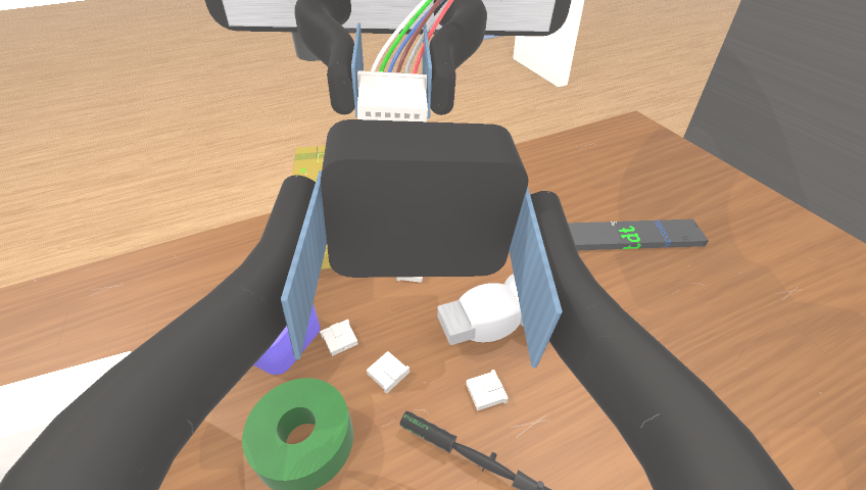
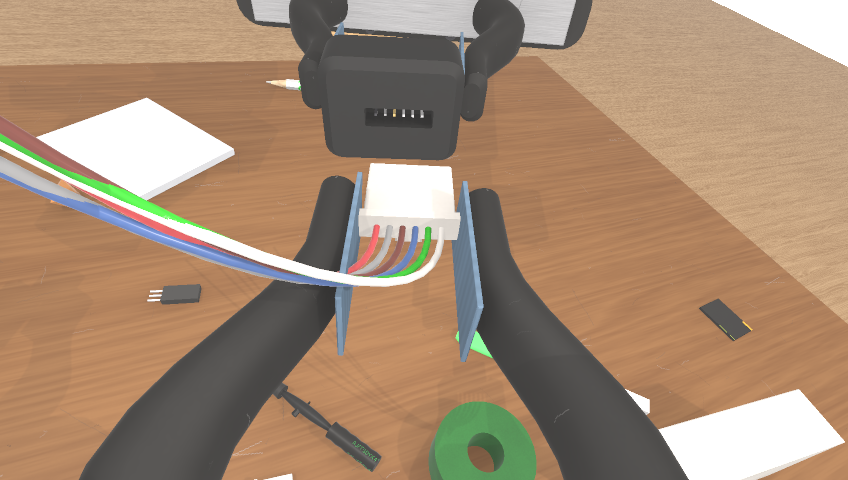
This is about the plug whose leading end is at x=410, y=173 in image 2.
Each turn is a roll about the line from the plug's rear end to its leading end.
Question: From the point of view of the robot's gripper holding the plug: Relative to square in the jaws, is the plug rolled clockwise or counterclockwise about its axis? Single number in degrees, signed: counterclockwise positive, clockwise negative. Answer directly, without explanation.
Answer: 3

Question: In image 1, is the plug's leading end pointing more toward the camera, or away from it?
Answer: toward
